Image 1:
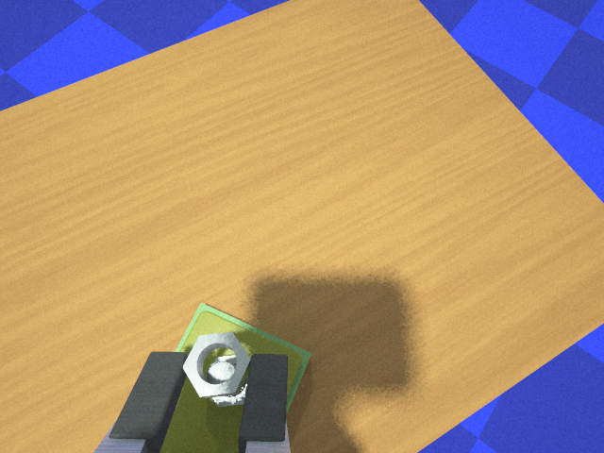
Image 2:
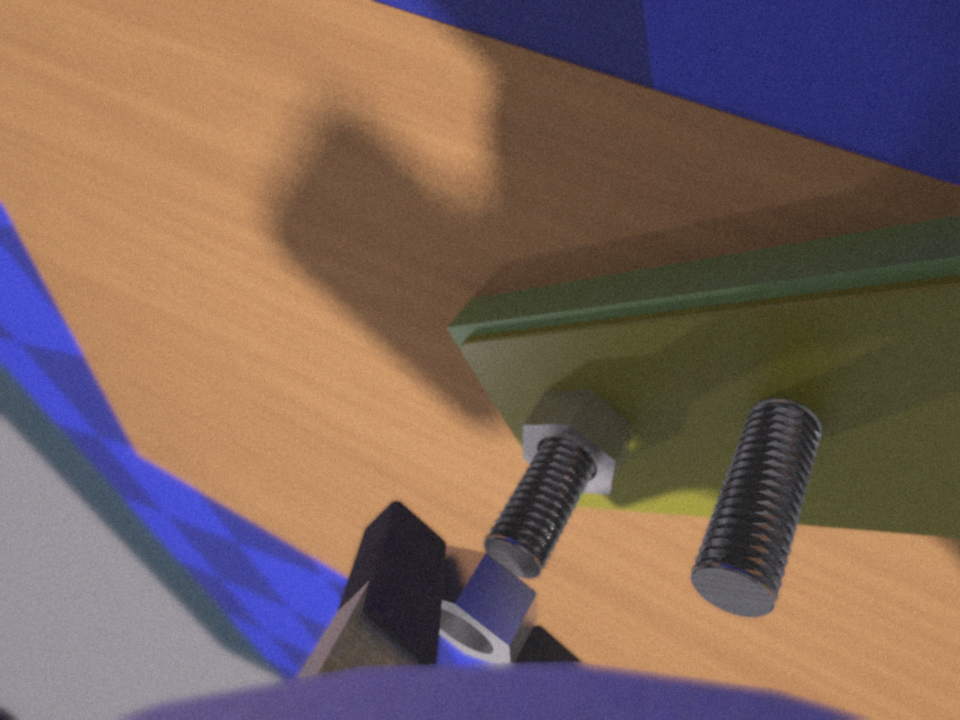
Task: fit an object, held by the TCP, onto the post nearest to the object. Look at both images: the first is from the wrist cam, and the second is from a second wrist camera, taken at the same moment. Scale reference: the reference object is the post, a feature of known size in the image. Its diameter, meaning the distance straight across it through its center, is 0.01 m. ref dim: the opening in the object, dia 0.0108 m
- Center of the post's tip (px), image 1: (222, 377)
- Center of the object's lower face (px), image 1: (221, 366)
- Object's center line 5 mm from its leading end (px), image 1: (218, 364)
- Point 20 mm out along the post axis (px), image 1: (210, 374)
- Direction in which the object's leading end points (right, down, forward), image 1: [-0.02, 0.42, 0.91]
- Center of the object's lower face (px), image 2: (489, 580)
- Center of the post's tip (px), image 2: (510, 559)
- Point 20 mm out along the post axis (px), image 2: (442, 682)
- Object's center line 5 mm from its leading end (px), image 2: (472, 609)
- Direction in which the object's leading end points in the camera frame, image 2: [0.50, -0.67, 0.56]
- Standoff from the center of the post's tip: 3.5 mm
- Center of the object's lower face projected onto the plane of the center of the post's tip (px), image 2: (500, 561)
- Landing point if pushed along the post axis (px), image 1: (223, 367)
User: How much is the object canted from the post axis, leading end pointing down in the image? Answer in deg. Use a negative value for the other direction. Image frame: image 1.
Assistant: 3
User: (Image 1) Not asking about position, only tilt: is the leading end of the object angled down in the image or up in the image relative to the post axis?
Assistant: Down
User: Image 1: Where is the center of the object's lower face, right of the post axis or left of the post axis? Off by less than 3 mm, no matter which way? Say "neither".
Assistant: neither
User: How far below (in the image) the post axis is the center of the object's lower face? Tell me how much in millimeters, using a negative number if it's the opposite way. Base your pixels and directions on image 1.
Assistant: -2.9
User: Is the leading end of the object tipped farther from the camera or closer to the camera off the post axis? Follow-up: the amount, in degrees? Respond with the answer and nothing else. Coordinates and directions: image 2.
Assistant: Closer, 3°
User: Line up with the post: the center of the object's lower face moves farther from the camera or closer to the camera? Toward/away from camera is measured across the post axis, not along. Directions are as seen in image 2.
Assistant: Closer
